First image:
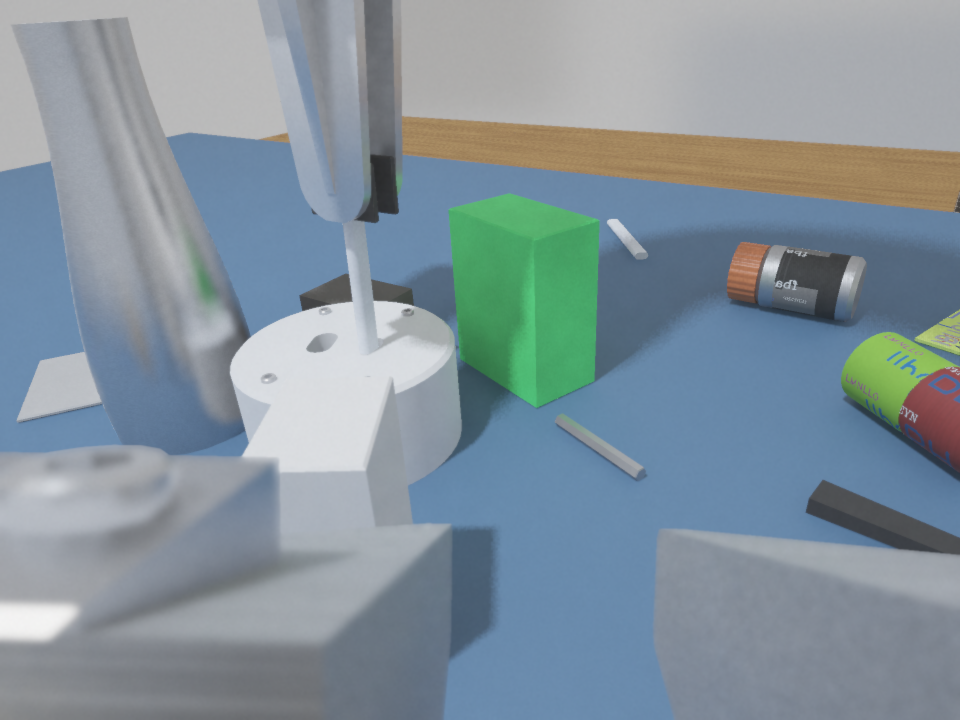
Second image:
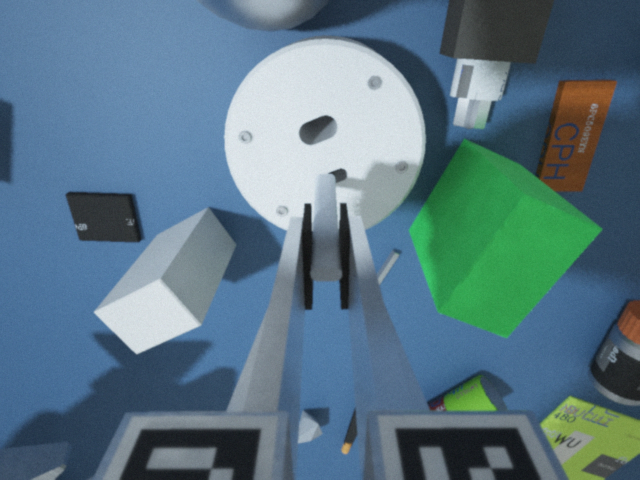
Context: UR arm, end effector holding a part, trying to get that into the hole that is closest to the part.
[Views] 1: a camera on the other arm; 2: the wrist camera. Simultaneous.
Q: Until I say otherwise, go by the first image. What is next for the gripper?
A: Turn the part 21° counterclockwise, as seen from its back end. Shift the part 2.1 mm right and 3.8 mm away from the camera. Then guide it straight in.
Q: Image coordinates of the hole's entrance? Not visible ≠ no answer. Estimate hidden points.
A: (375,343)
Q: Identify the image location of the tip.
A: (369,349)
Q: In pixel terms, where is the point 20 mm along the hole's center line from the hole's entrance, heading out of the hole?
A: (366,286)
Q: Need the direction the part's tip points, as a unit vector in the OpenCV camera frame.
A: [0.03, 0.88, 0.47]
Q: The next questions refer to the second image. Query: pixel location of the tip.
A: (325,179)
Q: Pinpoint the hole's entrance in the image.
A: (336,176)
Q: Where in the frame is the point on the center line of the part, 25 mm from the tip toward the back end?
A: (325,207)
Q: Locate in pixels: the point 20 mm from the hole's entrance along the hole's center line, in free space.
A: (337,197)
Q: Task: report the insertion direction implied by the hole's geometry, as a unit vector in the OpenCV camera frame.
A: [0.03, -0.48, 0.88]
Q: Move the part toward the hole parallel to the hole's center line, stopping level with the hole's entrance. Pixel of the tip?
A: (325,178)
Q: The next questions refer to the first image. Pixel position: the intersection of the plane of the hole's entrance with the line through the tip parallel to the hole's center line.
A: (369,350)
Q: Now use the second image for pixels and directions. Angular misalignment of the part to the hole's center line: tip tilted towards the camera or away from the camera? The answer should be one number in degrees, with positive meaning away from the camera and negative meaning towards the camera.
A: -1
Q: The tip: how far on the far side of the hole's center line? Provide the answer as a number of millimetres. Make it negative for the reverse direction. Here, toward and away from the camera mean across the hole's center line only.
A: 1.1
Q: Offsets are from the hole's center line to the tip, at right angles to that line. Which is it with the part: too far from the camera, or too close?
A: Too far from the camera, 1.1 mm.
